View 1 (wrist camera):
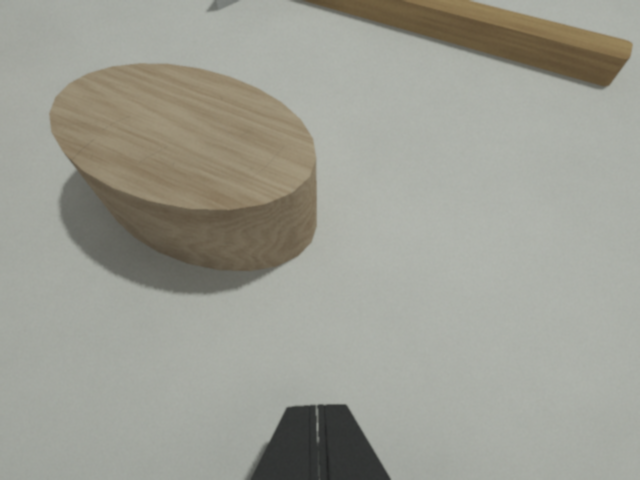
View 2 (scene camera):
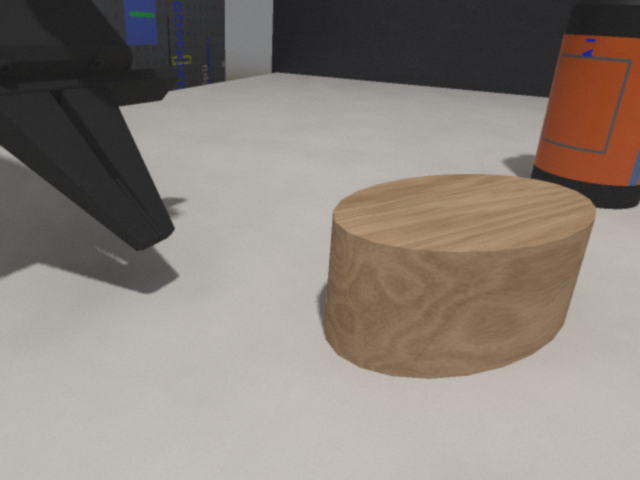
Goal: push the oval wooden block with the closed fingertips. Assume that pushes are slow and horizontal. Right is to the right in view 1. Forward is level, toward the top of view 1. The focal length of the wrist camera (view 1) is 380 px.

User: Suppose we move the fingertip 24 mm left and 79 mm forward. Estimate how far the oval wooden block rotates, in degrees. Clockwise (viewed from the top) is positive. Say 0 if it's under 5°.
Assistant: -9

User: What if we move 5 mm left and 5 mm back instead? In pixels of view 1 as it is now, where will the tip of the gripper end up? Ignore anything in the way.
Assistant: (299, 430)

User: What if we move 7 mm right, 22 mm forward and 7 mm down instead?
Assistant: (339, 337)

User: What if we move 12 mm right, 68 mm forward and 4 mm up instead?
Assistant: (350, 201)

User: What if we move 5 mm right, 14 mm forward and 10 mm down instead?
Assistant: (333, 367)

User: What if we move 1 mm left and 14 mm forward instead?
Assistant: (313, 357)

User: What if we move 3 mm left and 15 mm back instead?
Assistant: (303, 476)
